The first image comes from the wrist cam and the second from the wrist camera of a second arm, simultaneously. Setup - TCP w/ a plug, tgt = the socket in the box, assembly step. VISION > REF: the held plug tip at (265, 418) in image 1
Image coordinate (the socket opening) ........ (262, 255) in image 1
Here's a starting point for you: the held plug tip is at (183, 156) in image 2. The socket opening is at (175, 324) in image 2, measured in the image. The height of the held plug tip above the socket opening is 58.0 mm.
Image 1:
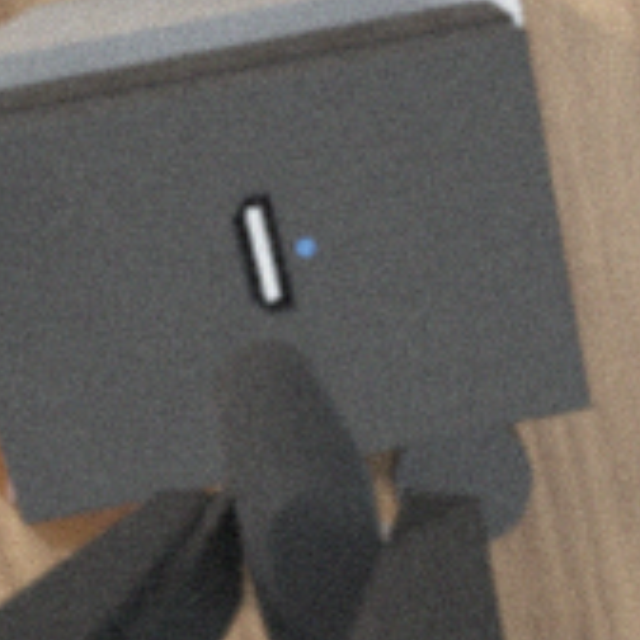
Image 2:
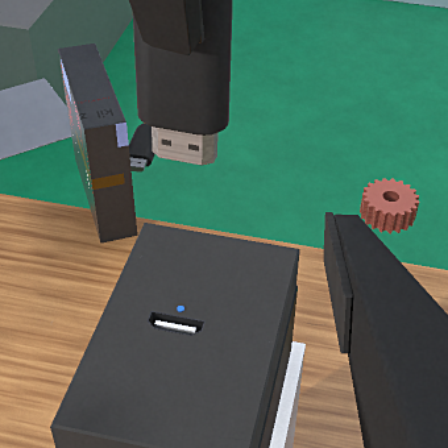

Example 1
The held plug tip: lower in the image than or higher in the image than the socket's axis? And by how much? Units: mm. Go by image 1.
Lower, 4.2 mm
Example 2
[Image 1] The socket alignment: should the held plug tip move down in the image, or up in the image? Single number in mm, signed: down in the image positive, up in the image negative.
-4.2
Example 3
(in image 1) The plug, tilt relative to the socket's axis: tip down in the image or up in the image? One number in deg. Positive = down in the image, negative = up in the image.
1
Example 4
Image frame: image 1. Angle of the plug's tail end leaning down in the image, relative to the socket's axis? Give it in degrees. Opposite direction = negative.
-1
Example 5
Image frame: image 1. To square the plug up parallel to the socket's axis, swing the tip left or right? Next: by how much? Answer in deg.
Right, 6°
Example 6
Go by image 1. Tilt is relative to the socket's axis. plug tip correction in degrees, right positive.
6
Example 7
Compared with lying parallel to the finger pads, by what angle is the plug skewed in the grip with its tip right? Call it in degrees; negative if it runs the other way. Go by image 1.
-16
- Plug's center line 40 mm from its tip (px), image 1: (315, 550)
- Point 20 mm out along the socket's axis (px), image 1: (260, 290)
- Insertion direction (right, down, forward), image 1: [-0.16, -0.34, 0.93]
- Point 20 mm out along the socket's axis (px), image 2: (172, 273)
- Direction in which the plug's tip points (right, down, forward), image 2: [-0.04, 0.79, 0.62]
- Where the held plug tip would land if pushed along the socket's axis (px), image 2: (190, 327)
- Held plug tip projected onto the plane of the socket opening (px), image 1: (269, 288)
